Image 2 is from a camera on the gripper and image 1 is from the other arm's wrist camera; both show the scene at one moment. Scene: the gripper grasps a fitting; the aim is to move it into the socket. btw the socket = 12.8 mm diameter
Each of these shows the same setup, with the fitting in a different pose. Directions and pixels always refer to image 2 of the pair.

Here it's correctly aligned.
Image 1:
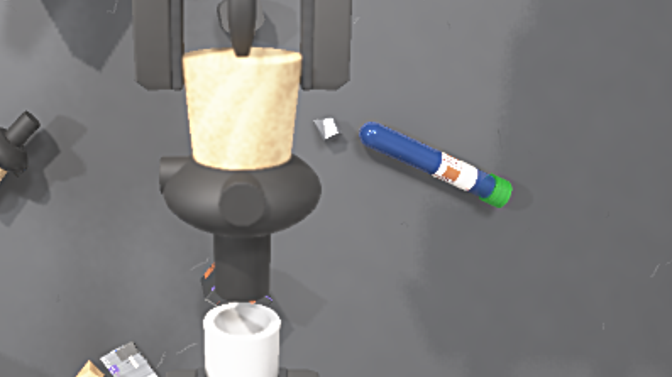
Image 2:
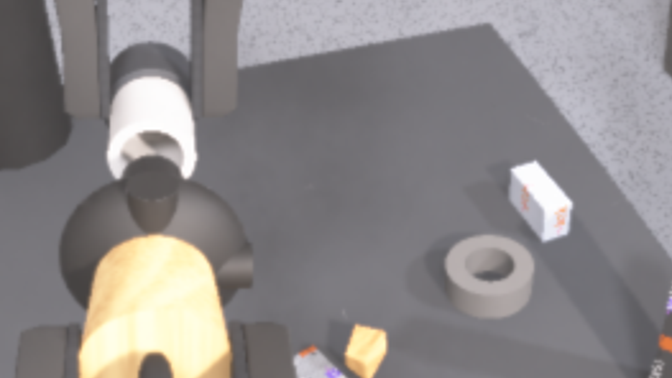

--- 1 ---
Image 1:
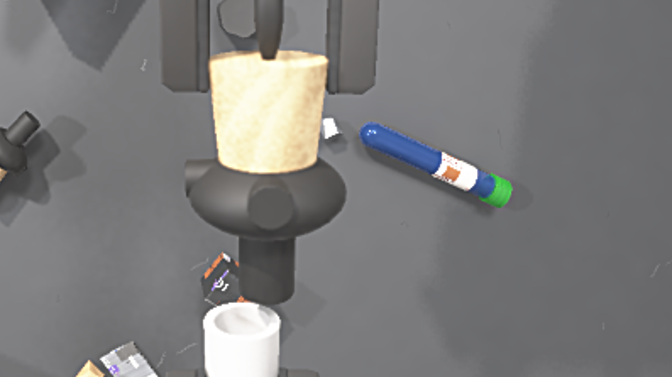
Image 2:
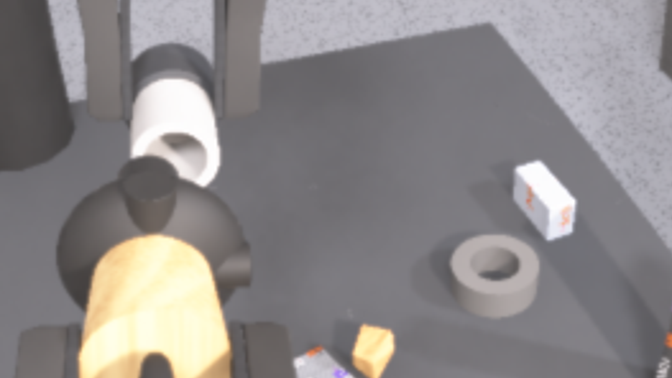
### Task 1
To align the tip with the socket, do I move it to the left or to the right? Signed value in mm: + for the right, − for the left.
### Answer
5.3

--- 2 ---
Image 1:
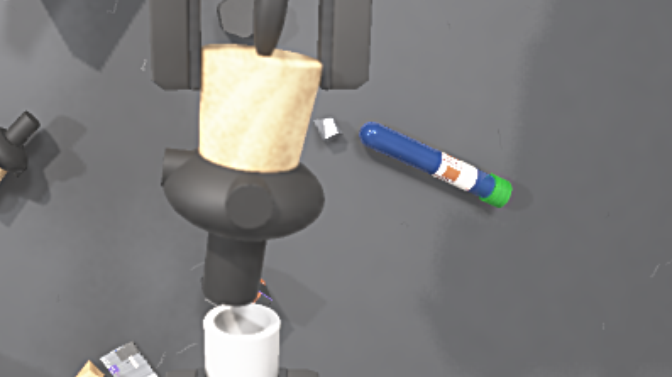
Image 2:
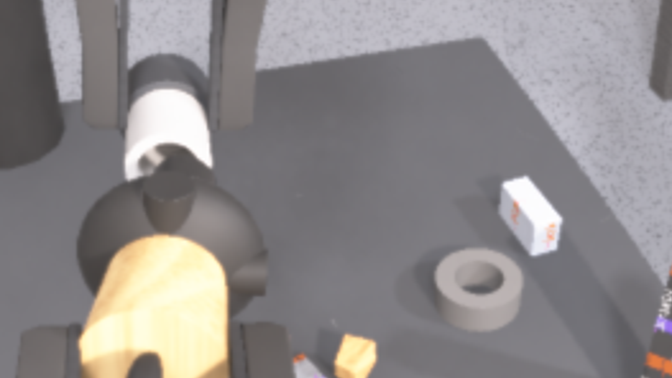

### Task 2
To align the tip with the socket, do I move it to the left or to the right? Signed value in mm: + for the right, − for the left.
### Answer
-2.9
